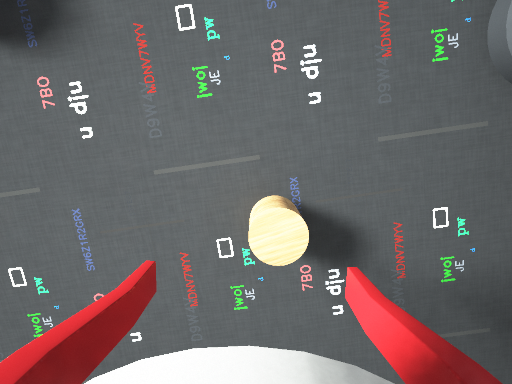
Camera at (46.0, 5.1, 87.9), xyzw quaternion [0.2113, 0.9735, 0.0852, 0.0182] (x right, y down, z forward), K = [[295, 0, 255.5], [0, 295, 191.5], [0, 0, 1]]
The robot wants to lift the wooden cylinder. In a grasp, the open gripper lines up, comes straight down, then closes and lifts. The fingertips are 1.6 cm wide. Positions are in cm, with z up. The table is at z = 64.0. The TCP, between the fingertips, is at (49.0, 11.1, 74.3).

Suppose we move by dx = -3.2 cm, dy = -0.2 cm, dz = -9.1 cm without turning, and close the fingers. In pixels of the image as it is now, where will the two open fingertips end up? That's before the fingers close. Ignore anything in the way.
(229, 206) and (348, 209)

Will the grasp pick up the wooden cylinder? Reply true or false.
true
